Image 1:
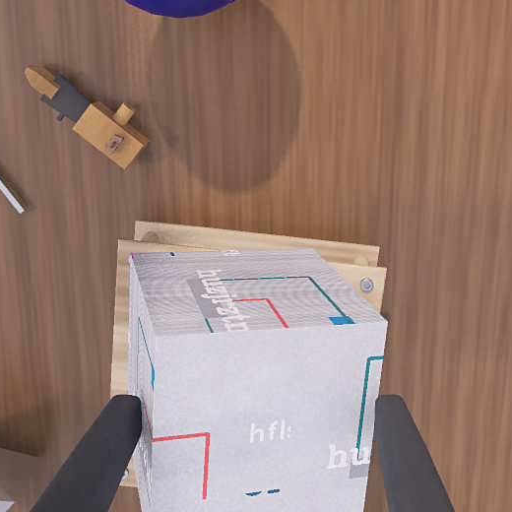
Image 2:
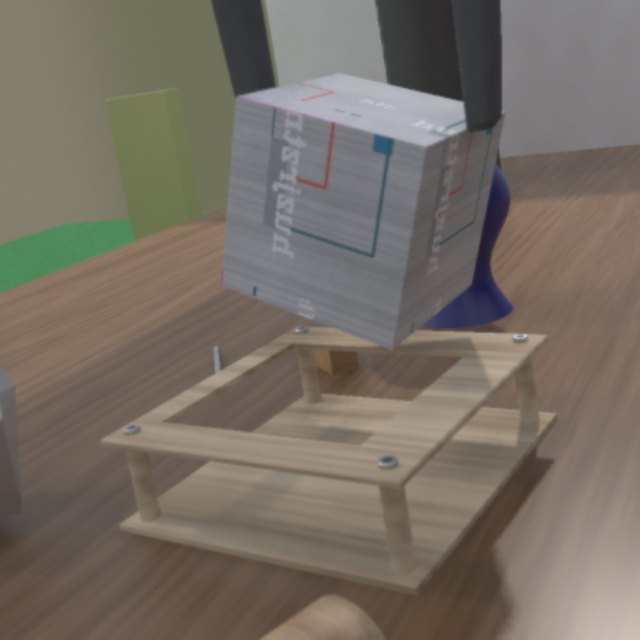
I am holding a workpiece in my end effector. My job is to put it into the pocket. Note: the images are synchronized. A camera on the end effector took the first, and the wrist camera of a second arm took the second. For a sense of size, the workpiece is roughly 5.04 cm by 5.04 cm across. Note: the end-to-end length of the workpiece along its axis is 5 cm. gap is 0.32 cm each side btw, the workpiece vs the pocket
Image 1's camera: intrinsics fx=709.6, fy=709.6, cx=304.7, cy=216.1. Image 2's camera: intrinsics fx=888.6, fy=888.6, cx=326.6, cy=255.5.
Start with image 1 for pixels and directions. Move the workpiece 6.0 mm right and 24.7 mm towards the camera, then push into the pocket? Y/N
No. That move goes the wrong way. Tilt the workpiece's rear end 19° left, pivoting on its leading end. Move the workpiece 6.0 mm right and 24.7 mm away from the camera. Then guide it straight in.

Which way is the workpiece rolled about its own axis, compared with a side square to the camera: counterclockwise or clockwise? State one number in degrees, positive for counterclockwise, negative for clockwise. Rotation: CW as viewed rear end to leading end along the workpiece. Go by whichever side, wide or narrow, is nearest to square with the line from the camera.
-27

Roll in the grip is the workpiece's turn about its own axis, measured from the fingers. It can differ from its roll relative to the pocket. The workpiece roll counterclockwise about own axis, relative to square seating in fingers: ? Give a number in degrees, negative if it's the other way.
-5

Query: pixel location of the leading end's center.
[220, 335]

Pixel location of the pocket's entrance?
[228, 385]

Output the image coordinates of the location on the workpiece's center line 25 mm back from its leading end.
[241, 378]

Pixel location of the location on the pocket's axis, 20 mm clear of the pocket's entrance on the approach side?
[221, 418]

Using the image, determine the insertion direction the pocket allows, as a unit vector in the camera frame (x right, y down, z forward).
[0.00, -0.25, 0.97]

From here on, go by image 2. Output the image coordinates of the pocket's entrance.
[320, 385]

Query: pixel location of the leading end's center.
[351, 285]

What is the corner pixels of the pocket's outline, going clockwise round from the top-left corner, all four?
[161, 421], [292, 343], [469, 351], [360, 445]

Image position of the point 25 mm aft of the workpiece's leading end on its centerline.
[363, 199]

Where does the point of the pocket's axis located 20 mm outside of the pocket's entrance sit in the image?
[307, 310]

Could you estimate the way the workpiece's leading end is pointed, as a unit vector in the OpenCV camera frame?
[-0.12, 0.92, 0.39]

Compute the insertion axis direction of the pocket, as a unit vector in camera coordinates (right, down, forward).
[0.15, 0.97, 0.21]

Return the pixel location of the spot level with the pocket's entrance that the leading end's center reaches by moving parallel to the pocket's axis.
[361, 350]

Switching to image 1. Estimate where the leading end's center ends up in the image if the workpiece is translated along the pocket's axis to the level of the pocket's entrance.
[227, 309]
